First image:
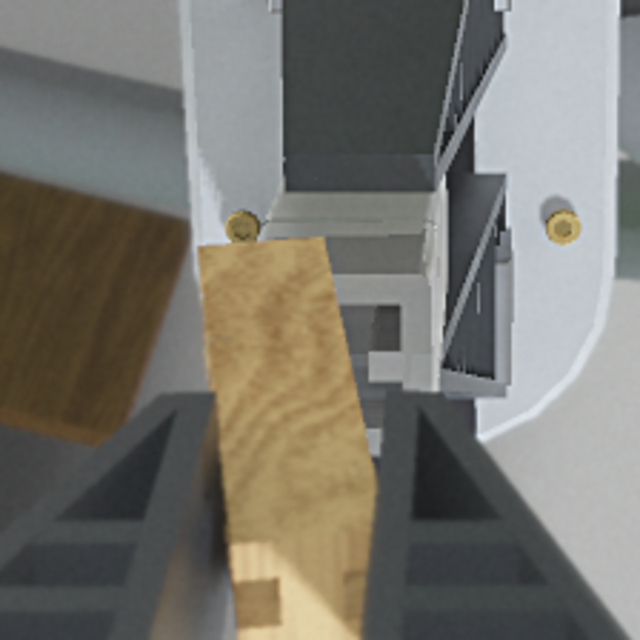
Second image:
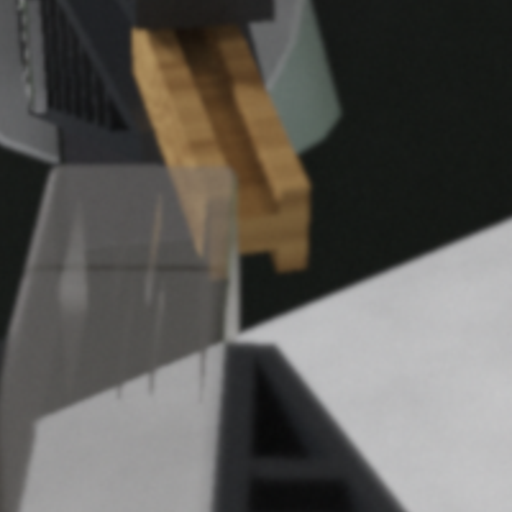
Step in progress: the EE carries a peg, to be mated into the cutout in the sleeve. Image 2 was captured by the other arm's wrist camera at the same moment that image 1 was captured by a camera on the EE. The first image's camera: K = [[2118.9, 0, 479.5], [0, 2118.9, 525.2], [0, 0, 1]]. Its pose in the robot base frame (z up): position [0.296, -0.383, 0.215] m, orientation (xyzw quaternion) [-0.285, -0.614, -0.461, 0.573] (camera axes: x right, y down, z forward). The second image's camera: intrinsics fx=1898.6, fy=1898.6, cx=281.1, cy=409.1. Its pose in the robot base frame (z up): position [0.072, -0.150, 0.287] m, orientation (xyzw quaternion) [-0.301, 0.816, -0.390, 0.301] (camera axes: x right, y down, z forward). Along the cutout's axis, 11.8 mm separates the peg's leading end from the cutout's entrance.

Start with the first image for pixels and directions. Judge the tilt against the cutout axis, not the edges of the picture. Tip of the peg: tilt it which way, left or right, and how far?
14° to the right

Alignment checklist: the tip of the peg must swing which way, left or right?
right

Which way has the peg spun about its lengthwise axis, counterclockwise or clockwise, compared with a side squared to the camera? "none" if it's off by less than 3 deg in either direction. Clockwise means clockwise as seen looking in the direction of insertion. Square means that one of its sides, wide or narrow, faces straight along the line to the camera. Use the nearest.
clockwise

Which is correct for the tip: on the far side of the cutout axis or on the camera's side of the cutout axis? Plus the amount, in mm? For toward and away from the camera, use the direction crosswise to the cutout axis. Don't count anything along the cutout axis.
camera's side, 7.8 mm

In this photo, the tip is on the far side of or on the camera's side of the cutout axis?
camera's side

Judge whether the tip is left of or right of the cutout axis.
left

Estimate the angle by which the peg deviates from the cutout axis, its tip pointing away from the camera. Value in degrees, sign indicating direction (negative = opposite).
-11

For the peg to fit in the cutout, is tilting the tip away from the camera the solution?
Yes

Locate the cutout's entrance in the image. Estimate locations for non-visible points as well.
(337, 366)

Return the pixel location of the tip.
(263, 296)

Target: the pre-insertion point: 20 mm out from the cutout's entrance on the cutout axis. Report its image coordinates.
(318, 448)

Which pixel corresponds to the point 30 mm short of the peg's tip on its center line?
(300, 524)

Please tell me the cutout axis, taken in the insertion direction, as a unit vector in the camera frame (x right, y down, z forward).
[0.01, -0.38, 0.93]

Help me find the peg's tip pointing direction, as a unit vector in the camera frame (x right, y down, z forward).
[-0.16, -0.60, 0.79]

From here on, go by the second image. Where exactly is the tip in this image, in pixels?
(258, 234)

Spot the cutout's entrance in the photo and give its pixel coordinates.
(146, 248)

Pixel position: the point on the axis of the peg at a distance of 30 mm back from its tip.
(192, 67)

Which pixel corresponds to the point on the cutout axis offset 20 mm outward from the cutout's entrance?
(160, 153)

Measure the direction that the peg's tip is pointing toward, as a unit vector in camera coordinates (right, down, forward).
[0.24, 0.66, -0.71]

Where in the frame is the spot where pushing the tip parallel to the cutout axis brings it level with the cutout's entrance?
(255, 294)

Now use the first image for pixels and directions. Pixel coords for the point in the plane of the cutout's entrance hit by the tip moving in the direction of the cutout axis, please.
(277, 256)

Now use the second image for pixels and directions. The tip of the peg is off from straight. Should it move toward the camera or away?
toward
